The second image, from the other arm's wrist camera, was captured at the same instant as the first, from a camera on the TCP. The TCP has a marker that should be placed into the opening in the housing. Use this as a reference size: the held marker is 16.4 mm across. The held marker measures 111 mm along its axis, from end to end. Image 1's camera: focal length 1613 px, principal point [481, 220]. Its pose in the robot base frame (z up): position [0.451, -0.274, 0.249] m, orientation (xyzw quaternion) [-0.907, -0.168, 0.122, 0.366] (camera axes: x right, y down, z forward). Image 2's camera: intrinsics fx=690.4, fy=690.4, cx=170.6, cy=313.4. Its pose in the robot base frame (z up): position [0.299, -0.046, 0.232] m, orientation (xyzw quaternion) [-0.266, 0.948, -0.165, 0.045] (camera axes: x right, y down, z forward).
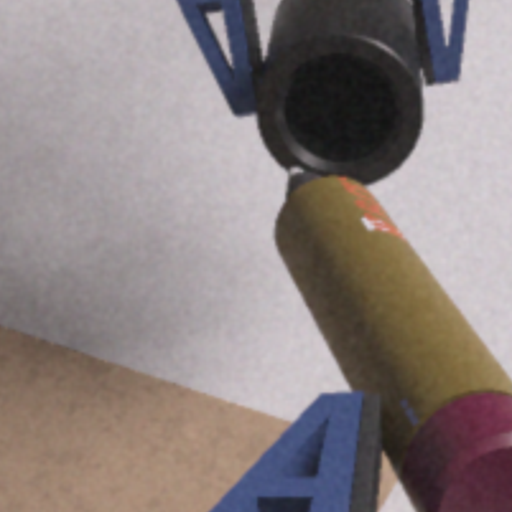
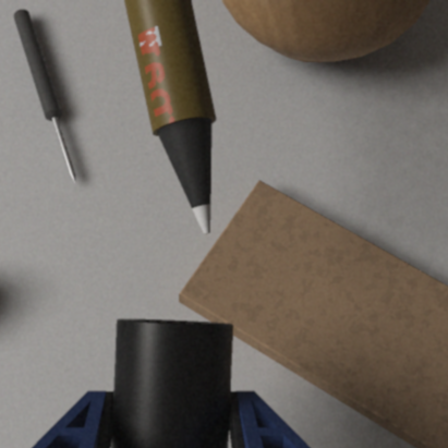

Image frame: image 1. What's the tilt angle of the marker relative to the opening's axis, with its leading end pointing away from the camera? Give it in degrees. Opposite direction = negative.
6
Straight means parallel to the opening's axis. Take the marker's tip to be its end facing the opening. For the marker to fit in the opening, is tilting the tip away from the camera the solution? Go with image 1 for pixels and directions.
No
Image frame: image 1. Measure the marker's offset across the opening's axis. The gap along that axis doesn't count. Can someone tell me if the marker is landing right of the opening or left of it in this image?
It's landing left of it.
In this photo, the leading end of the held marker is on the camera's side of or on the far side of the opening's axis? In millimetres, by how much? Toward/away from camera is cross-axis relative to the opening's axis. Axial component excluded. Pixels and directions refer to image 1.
2.7 mm to the far side
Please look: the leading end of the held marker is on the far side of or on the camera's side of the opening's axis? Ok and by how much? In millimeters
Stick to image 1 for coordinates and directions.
2.7 mm to the far side
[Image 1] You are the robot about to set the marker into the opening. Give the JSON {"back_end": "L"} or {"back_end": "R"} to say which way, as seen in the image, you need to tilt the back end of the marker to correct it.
{"back_end": "L"}
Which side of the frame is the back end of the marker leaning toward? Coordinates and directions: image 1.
Right
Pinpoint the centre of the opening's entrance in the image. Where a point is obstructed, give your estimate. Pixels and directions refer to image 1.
[339, 113]
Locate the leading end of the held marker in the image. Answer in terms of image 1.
[293, 172]
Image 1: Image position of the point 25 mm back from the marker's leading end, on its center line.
[326, 224]
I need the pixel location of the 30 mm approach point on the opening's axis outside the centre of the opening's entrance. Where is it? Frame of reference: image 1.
[335, 179]
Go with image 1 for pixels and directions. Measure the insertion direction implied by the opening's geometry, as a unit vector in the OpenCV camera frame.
[-0.05, -0.41, 0.91]
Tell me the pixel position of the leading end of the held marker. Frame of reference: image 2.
[207, 233]
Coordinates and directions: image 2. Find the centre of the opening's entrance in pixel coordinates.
[175, 321]
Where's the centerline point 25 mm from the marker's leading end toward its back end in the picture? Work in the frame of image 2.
[186, 135]
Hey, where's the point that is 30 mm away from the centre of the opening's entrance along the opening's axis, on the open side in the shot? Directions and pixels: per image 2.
[180, 202]
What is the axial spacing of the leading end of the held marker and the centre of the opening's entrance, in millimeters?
22.5
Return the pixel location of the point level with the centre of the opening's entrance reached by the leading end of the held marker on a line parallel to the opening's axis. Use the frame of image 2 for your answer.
[203, 322]
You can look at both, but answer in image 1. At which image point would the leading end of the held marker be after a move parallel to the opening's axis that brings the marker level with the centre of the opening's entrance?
[300, 123]
